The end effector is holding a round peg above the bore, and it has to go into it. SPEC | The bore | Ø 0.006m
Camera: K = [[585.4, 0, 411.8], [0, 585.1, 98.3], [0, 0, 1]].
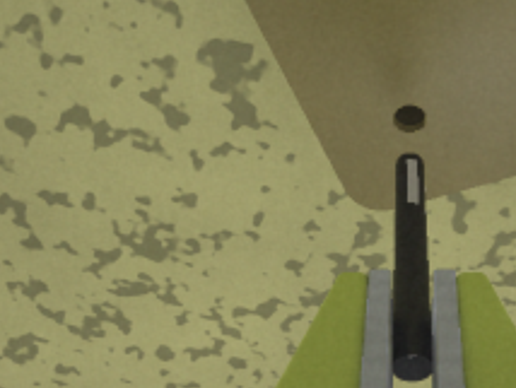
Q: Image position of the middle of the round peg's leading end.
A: [409, 164]

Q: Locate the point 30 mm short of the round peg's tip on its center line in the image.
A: [411, 314]

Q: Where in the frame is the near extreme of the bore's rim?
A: [410, 105]

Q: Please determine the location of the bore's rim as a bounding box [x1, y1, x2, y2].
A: [393, 105, 426, 133]

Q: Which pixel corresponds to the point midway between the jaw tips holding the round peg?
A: [412, 313]

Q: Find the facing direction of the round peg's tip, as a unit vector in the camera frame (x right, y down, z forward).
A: [-0.01, -0.50, 0.87]

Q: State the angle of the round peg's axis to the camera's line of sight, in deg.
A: 36 degrees

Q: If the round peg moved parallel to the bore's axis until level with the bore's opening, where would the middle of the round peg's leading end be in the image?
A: [410, 118]

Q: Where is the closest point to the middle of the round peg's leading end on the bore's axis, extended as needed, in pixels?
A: [409, 165]

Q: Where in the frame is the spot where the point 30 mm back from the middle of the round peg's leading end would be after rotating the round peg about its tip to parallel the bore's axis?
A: [408, 314]

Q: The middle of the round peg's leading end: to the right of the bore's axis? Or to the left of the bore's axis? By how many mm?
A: 0.0 mm
